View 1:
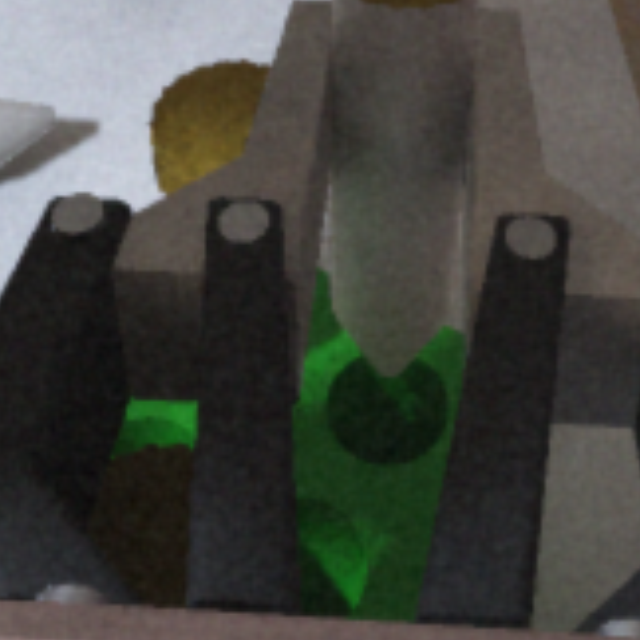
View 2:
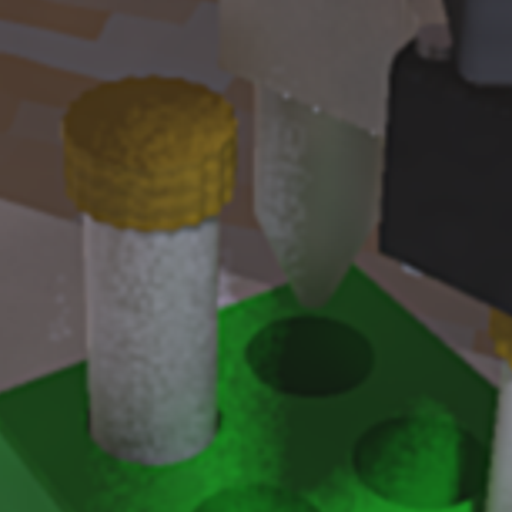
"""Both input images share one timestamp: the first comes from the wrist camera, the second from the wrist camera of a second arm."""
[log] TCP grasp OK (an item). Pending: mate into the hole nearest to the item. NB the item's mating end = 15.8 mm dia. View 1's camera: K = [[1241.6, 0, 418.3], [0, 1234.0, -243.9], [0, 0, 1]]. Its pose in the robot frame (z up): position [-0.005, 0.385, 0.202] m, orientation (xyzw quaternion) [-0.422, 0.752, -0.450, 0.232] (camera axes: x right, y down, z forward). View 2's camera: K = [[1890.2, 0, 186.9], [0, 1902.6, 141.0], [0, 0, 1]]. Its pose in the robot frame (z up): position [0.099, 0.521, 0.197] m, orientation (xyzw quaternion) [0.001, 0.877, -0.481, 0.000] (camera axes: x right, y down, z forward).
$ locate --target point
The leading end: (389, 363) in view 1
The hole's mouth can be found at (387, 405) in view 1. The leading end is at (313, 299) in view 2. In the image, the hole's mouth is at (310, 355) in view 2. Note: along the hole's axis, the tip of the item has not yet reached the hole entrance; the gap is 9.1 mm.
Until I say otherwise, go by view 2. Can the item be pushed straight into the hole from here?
Yes. It's lined up and straight, so guide it straight in.
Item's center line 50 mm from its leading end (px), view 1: (401, 85)
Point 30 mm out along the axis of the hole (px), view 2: (318, 160)
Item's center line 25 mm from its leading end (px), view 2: (320, 131)
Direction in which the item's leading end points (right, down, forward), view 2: [0.00, 0.85, 0.53]
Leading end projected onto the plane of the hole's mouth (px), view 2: (310, 355)
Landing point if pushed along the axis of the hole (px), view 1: (388, 405)

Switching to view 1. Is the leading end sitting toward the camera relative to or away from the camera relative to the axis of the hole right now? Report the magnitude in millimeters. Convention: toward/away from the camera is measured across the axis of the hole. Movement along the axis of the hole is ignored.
0.0 mm
